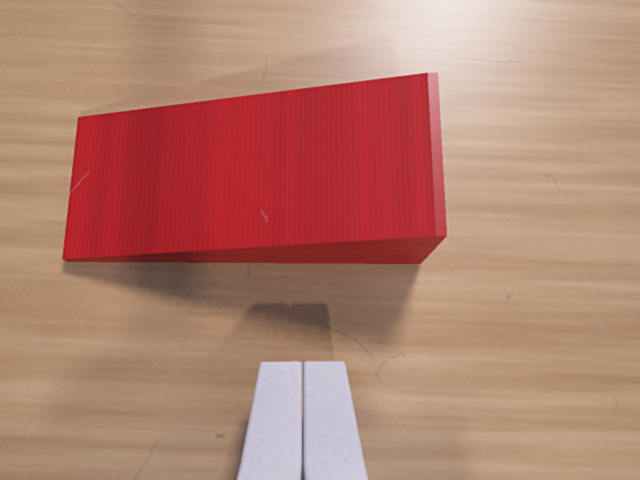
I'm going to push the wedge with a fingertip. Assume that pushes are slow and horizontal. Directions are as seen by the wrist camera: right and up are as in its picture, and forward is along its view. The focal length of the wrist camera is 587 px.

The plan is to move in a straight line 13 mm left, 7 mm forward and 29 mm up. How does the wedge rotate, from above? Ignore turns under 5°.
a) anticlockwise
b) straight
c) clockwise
c

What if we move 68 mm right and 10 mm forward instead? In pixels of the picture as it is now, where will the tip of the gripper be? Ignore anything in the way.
[634, 365]

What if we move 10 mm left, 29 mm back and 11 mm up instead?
[225, 347]

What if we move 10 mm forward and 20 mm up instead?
[303, 267]
